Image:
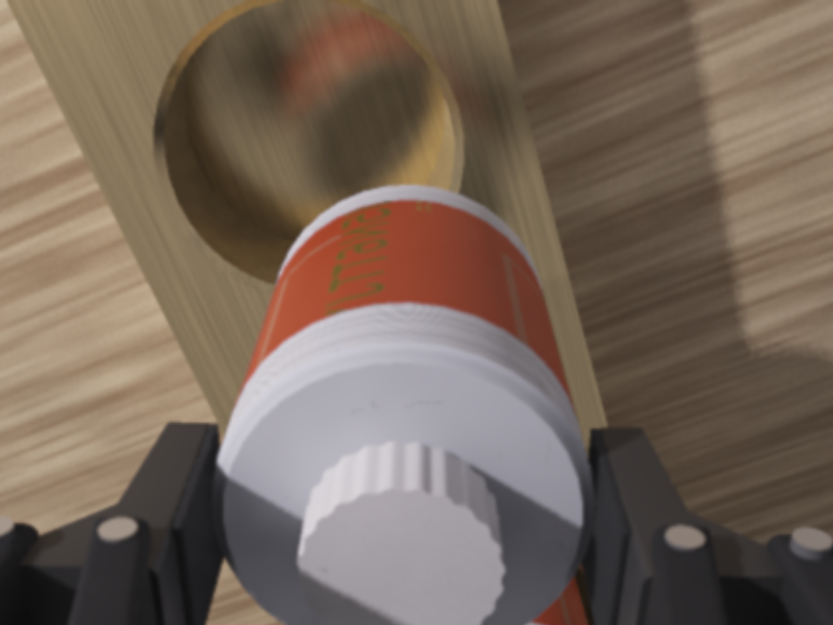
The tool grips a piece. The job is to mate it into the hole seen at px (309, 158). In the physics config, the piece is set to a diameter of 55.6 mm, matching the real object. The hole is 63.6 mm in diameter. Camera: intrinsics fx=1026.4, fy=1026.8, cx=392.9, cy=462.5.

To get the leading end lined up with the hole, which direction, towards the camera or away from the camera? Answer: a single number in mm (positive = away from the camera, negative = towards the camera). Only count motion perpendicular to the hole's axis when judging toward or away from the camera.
-24
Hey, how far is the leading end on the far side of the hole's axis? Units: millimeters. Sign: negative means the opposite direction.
24
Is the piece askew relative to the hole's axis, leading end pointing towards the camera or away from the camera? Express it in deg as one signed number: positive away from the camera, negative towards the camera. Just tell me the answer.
1
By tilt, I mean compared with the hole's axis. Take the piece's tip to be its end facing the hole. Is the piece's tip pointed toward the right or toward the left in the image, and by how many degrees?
Toward the right, 3°
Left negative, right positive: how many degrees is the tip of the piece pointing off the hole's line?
3°
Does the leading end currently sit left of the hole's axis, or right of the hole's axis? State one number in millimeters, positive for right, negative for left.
21
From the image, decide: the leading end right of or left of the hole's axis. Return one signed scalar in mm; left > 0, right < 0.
-21
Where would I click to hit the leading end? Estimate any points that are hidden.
[408, 315]
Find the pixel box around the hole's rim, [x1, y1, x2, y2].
[162, 1, 454, 293]
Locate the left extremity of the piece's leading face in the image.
[284, 310]
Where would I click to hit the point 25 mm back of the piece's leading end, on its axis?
[406, 367]
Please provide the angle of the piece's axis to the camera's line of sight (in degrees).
23
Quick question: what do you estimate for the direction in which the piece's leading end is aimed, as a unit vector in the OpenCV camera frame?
[0.02, -0.52, 0.86]
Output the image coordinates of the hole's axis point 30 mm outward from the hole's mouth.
[302, 203]
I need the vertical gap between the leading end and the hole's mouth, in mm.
29
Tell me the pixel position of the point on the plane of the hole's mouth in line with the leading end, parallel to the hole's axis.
[403, 263]
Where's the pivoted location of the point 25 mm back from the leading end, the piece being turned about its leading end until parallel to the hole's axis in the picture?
[413, 371]
